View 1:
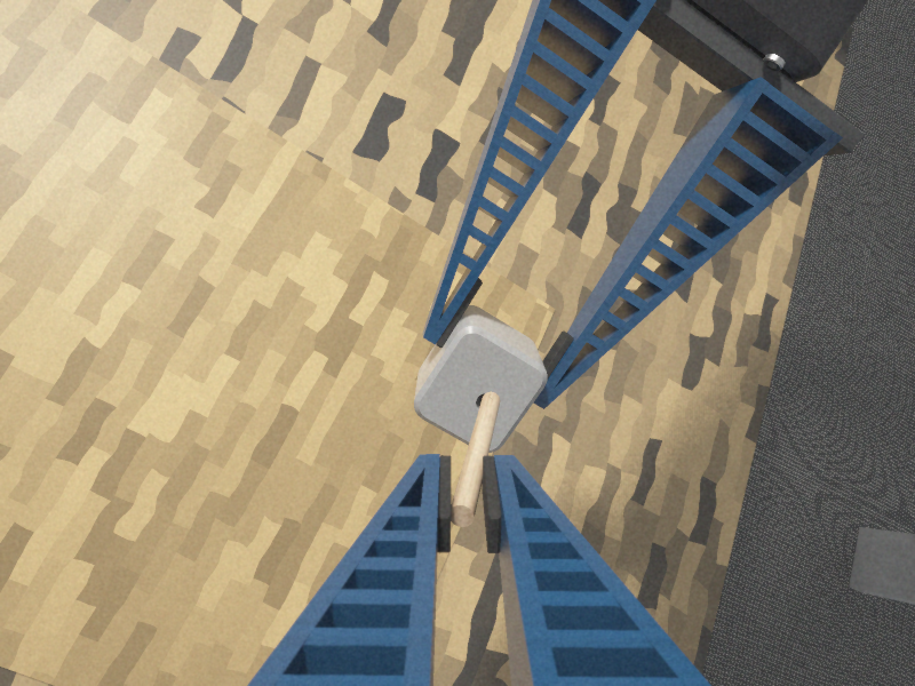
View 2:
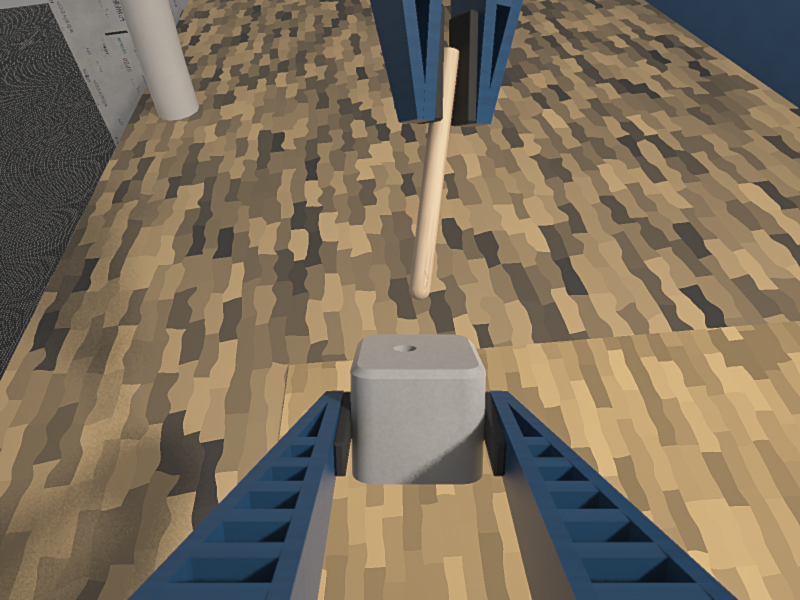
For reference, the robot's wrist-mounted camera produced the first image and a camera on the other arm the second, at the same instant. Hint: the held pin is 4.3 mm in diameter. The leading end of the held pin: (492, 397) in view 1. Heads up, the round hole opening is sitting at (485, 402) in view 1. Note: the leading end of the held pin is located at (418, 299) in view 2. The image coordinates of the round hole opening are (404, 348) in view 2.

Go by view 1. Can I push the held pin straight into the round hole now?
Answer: No. Tilt the held pin's tail end 9° right, pivoting on its tip. Shift the held pin 2 mm left and 6 mm away from the camera. Then push it straight in.
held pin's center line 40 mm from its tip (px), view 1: (468, 487)
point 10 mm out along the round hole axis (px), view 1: (487, 418)
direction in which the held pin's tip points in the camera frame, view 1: [0.15, -0.33, 0.93]
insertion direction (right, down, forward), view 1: [-0.01, -0.30, 0.95]
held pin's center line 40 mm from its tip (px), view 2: (442, 98)
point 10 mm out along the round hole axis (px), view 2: (405, 303)
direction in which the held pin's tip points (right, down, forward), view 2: [-0.12, 0.99, 0.08]
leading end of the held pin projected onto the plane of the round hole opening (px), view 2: (417, 356)
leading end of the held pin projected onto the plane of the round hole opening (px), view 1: (489, 379)
